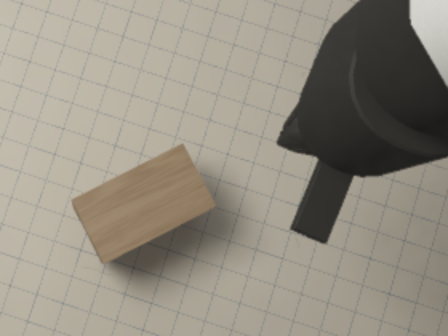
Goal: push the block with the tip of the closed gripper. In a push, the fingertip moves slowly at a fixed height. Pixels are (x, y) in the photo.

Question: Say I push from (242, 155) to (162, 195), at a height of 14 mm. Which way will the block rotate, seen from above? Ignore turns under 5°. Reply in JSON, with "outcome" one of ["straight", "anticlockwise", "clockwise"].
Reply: {"outcome": "straight"}

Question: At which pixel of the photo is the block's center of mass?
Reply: (139, 206)

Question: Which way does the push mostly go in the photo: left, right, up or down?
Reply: left
